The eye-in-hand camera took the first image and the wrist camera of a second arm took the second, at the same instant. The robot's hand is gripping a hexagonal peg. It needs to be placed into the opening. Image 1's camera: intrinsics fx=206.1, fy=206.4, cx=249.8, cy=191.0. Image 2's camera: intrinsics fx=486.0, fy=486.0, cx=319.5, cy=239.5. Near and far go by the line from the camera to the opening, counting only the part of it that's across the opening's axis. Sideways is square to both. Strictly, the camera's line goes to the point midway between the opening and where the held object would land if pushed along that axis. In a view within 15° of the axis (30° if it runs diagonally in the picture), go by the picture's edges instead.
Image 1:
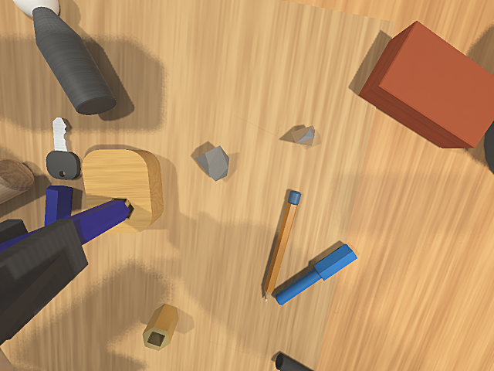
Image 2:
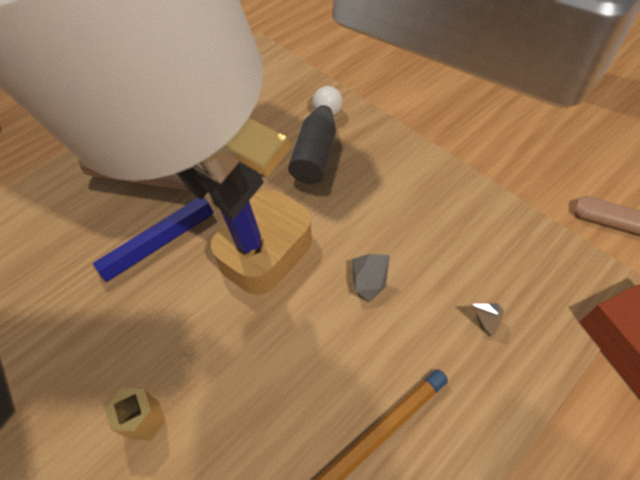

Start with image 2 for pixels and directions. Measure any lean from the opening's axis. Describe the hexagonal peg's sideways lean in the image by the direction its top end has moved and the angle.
Left, 3°
